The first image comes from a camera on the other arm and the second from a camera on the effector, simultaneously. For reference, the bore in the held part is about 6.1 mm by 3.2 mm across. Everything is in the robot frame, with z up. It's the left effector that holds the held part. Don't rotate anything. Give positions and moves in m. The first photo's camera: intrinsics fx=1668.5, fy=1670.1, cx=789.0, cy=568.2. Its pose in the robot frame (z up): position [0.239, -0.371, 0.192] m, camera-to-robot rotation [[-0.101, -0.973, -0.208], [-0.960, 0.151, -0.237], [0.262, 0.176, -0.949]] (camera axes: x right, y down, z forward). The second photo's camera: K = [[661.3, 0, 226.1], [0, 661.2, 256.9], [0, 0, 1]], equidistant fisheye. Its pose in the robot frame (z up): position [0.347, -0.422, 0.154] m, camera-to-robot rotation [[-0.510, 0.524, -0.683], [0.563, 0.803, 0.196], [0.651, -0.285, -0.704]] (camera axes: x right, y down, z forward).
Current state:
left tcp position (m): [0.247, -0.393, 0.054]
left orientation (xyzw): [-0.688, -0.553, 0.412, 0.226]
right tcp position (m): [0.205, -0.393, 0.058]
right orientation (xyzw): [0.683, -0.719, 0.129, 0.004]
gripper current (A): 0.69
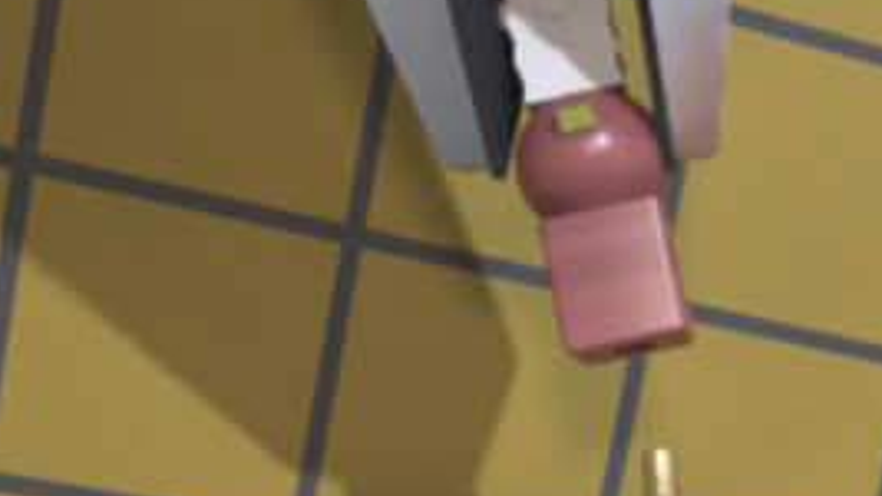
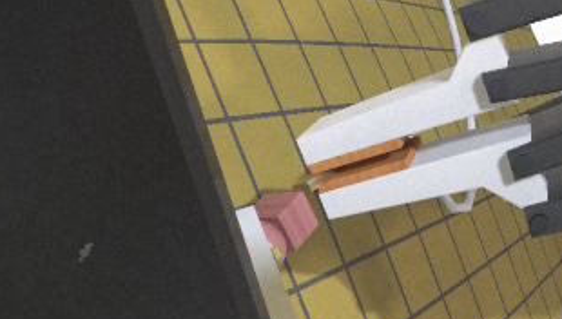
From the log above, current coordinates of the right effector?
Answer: [0.205, -0.393, 0.058]
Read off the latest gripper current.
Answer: 0.69 A
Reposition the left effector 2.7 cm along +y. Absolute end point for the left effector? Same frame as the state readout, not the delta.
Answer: [0.247, -0.366, 0.054]
